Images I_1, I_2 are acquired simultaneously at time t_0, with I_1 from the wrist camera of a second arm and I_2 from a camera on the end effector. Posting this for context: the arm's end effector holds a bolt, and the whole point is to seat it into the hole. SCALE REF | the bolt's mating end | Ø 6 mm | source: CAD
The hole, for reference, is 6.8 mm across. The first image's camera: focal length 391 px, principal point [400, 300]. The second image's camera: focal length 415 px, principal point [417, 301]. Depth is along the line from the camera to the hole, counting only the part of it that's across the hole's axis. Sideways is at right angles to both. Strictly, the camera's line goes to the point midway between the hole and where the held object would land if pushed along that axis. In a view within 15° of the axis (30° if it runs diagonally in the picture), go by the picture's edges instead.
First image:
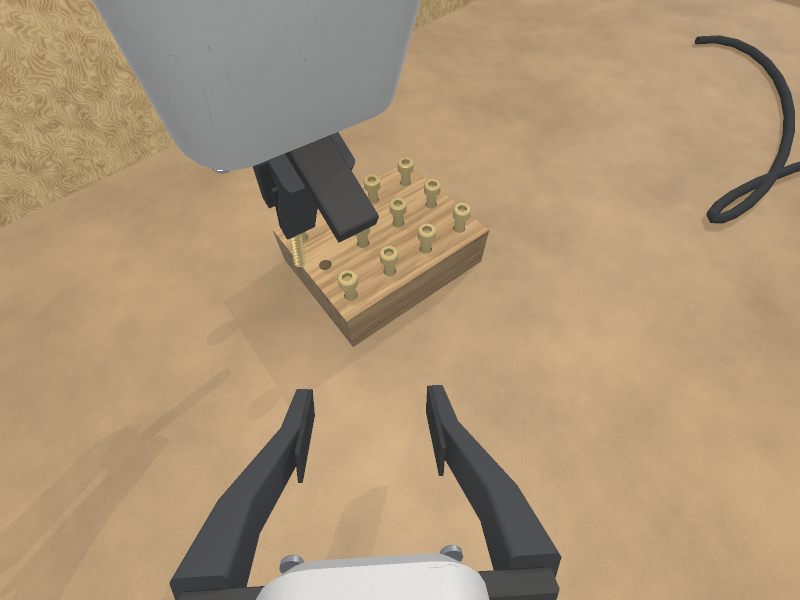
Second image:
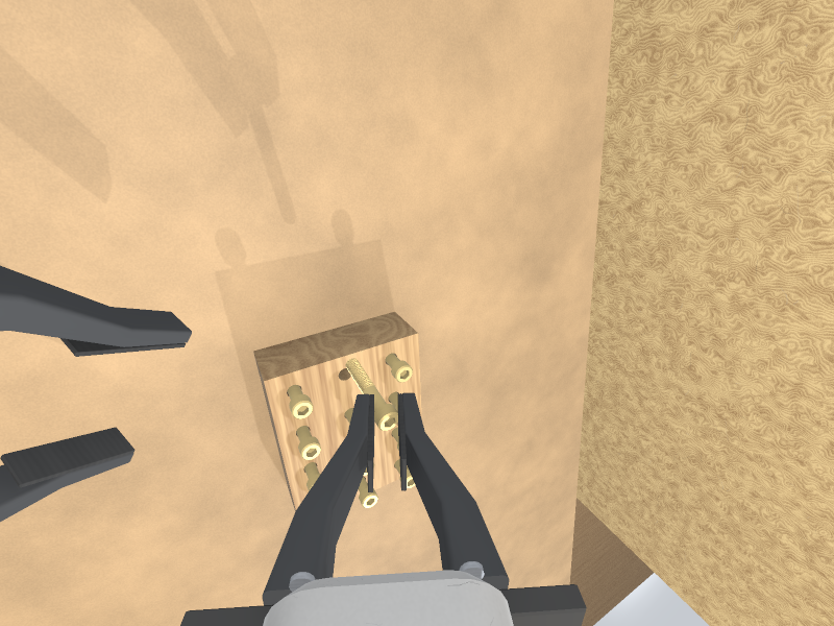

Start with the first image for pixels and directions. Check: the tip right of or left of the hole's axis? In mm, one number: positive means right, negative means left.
-11.8
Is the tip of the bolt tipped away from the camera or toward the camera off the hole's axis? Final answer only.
toward
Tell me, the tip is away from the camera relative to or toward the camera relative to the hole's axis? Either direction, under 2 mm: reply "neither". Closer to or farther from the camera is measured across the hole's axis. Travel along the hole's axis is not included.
toward
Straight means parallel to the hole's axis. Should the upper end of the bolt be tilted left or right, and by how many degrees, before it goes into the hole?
Left, 8 degrees
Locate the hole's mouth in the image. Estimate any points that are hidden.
[325, 264]
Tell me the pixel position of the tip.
[300, 263]
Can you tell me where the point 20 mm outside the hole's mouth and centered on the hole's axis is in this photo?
[318, 239]
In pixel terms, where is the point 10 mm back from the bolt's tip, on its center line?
[297, 248]
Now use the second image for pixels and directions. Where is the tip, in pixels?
[351, 363]
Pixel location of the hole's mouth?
[345, 374]
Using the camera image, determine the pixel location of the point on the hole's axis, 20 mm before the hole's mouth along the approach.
[360, 397]
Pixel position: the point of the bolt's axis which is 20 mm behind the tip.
[370, 392]
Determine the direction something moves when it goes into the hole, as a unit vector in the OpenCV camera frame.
[-0.48, -0.38, 0.79]
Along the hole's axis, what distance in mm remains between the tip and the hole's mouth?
10.0 mm
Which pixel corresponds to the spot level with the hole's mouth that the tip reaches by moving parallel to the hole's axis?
[344, 352]
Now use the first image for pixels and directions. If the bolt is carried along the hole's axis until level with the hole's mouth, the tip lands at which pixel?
[304, 275]
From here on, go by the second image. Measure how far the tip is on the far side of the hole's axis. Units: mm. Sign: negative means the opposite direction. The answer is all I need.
-11.0
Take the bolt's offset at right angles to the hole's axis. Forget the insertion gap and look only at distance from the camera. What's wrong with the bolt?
Too close to the camera.
